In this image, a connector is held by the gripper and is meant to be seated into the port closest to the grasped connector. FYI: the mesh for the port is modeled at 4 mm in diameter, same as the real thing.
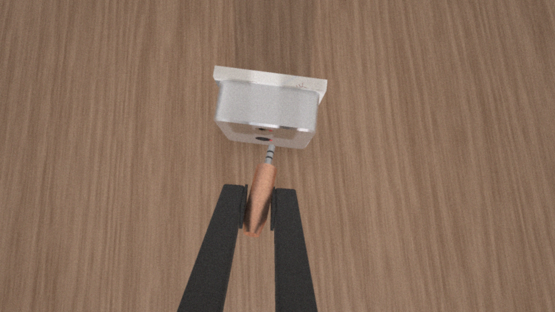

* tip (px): x=272, y=145
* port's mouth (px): x=262, y=129
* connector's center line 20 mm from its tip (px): x=264, y=179
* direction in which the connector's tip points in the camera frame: [0.17, -0.81, 0.55]
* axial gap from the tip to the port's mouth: 9 mm
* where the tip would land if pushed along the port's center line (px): x=274, y=128
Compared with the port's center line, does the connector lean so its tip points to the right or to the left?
right
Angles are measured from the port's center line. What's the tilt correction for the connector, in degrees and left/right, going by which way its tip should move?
5.5° left
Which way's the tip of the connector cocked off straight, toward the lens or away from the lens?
Away
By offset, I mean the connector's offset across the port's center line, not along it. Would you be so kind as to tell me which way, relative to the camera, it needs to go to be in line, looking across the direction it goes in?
Away from the camera
